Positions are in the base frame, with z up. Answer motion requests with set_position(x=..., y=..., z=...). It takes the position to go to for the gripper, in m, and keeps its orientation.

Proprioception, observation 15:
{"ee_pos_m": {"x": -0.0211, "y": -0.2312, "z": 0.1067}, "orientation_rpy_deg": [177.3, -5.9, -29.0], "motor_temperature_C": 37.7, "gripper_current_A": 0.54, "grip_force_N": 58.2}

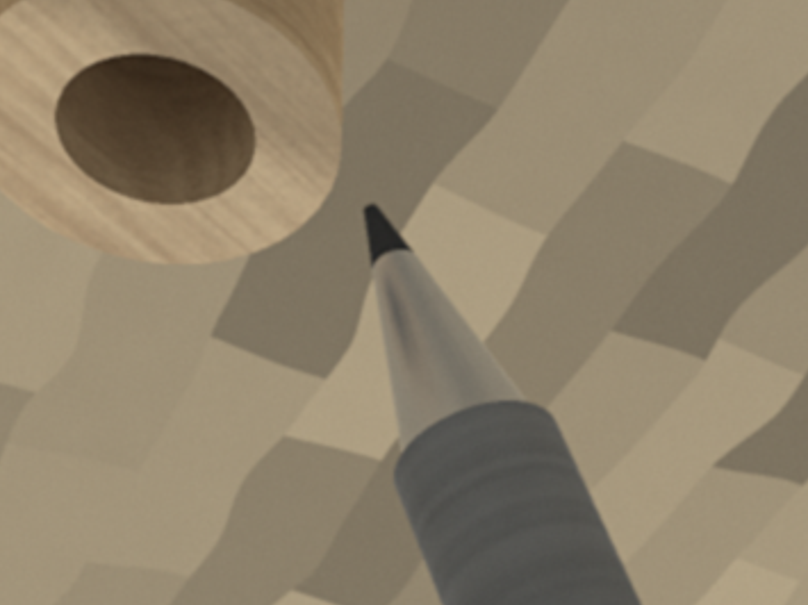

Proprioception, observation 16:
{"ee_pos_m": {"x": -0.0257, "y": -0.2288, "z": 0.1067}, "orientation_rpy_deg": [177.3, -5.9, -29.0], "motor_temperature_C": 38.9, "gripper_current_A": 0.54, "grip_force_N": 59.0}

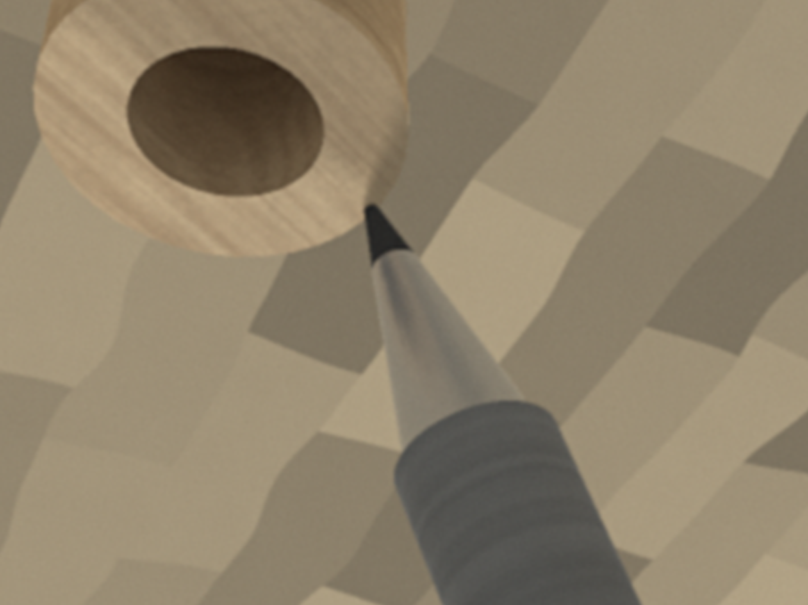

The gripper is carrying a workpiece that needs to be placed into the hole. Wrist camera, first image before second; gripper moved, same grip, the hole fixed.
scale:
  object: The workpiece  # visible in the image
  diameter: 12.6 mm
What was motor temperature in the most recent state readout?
38.9 C
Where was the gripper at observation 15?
{"x": -0.0211, "y": -0.2312, "z": 0.1067}
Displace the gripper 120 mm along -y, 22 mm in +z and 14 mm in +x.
set_position(x=-0.0117, y=-0.3488, z=0.1287)
